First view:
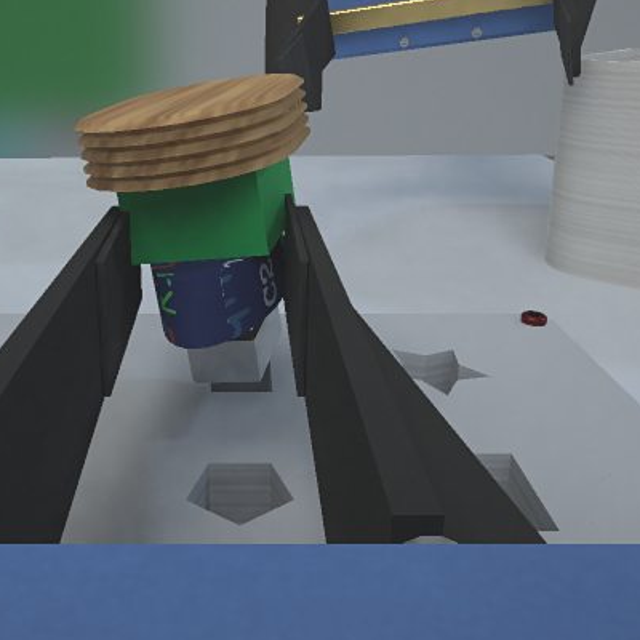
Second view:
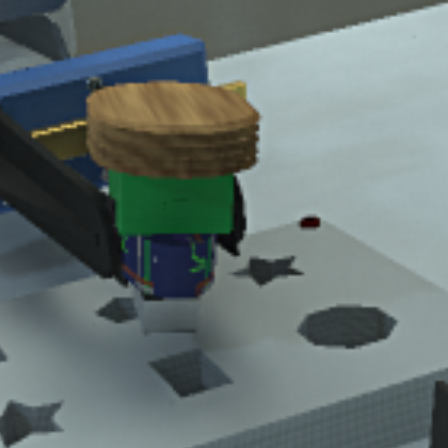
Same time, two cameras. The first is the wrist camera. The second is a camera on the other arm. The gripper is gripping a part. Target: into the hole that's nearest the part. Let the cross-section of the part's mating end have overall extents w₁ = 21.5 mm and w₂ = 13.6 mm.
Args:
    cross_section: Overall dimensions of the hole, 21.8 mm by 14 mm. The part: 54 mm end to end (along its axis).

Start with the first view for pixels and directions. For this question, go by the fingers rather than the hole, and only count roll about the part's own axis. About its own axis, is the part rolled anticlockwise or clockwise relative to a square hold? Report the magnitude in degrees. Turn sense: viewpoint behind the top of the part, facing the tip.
14° clockwise

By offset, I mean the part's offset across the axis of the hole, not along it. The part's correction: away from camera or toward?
Away from the camera.

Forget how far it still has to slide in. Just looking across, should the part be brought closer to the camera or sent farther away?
farther away

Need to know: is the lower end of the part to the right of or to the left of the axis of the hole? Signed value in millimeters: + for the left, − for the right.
-0.1

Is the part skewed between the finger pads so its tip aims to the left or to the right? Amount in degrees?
9° right

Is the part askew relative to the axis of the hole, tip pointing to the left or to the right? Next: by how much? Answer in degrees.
9° right

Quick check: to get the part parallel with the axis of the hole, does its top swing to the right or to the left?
Right

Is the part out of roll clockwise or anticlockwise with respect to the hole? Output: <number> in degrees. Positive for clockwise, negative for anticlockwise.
14

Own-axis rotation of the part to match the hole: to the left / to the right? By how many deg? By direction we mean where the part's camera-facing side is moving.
14° right
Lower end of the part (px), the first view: (240, 357)
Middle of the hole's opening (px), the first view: (239, 368)
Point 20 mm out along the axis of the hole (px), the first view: (239, 285)
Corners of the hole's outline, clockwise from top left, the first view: (210, 348), (268, 348), (272, 391), (207, 391)
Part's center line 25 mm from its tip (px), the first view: (220, 243)
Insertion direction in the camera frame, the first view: [0.00, 0.97, 0.25]
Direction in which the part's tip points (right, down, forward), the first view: [0.16, 0.95, 0.25]
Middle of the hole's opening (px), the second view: (190, 372)
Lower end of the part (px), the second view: (164, 317)
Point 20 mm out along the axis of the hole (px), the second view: (181, 299)
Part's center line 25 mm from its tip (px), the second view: (167, 223)
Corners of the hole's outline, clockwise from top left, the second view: (148, 362), (198, 348), (234, 382), (181, 398)
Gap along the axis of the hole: 9.4 mm
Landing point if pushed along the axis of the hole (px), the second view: (168, 350)
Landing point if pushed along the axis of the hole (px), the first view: (240, 399)

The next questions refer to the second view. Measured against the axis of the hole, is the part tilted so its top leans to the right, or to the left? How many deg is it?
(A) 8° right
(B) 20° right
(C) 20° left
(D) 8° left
A

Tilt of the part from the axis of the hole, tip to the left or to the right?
Left
